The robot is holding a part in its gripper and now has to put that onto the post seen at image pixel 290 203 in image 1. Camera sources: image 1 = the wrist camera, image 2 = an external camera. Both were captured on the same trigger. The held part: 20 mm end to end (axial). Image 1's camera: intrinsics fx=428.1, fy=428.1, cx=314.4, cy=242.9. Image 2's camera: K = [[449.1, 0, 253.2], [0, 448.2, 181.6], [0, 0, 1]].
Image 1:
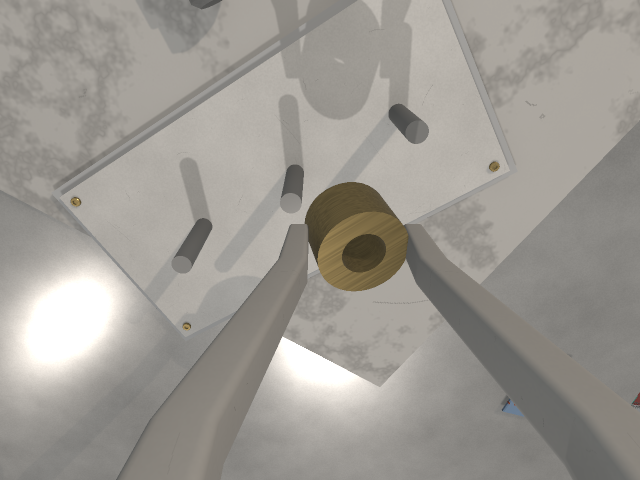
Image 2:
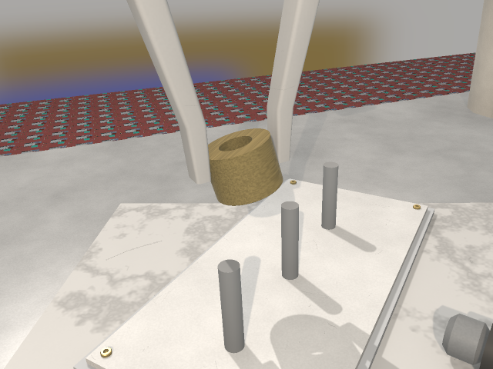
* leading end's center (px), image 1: (345, 220)
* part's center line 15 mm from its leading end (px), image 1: (358, 244)
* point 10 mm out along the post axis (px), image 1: (289, 213)
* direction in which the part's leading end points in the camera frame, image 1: [-0.21, -0.53, 0.82]
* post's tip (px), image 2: (289, 205)
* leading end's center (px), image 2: (249, 187)
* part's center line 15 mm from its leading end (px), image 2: (239, 155)
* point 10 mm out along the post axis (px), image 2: (289, 185)
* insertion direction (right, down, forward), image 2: [0.04, 0.90, 0.43]
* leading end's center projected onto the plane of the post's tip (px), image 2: (251, 216)
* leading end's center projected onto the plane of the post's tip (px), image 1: (343, 205)
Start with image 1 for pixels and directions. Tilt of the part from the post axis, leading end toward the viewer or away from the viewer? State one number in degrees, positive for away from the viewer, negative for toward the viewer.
-7.2
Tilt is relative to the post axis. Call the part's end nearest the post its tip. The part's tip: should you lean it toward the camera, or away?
away
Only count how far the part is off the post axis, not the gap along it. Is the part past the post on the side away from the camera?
Yes
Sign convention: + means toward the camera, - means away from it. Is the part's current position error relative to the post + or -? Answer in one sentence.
The error is -.
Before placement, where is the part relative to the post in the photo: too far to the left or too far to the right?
It's too far to the right.
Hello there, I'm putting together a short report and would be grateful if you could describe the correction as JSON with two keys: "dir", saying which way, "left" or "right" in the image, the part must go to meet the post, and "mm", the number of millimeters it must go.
{"dir": "left", "mm": 19.2}
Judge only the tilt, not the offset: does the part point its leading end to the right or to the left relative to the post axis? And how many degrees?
left, 12.2°
